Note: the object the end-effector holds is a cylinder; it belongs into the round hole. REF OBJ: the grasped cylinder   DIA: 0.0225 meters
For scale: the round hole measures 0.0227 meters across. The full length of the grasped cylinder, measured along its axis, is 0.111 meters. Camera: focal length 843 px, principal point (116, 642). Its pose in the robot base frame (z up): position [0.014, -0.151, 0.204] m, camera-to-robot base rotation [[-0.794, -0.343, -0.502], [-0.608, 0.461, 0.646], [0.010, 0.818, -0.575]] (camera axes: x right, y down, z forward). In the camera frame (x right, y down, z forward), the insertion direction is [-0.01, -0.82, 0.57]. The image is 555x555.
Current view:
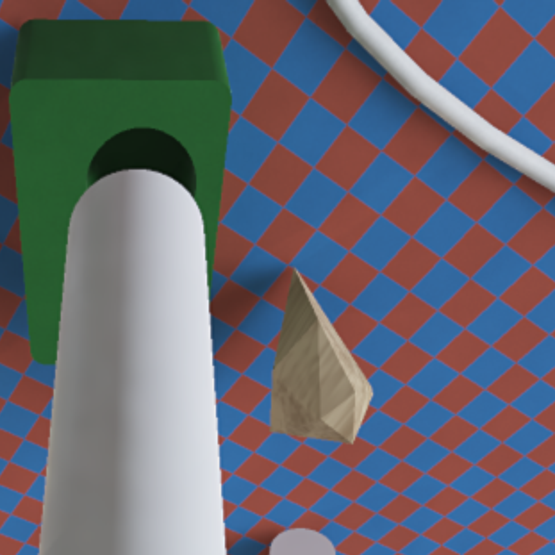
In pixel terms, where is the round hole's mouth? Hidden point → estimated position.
(141, 186)
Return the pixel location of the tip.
(136, 238)
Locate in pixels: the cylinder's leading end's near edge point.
(132, 169)
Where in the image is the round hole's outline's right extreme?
(196, 182)
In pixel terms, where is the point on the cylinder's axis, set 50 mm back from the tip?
(133, 449)
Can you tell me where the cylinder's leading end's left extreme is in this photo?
(69, 241)
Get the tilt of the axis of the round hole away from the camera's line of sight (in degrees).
26.6°
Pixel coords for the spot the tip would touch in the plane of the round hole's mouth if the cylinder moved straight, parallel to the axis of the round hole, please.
(131, 126)
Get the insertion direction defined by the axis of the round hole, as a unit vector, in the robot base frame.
[0.00, 0.00, -1.00]
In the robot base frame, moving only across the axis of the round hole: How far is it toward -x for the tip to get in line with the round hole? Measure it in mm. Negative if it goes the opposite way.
8.7
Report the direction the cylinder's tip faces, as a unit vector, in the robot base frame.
[-0.01, -0.03, -1.00]
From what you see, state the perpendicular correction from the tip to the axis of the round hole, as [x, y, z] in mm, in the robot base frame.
[-8.7, 7.8, 0.0]
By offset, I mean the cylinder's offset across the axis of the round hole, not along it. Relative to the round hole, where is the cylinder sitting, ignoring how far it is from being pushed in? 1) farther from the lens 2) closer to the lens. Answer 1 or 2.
2
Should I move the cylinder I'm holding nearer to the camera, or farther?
I should move it farther.
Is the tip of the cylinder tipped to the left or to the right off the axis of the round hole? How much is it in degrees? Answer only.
Right, 1.8°
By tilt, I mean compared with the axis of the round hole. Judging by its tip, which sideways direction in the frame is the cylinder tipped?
Right
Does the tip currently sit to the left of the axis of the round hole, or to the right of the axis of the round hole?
Left
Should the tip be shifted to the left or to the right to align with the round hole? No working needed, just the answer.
Right
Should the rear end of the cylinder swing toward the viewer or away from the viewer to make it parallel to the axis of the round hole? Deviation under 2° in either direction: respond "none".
none
